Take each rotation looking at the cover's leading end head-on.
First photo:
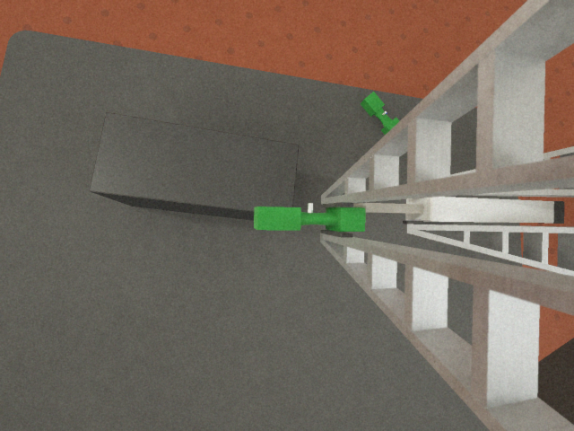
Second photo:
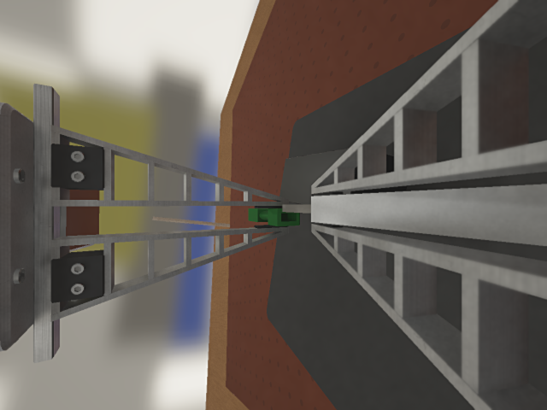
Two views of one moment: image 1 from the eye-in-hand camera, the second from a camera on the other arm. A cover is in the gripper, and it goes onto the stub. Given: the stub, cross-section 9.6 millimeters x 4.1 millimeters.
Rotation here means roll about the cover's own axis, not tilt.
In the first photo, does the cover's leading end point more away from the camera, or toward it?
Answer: Away
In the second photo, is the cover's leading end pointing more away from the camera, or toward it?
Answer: Toward
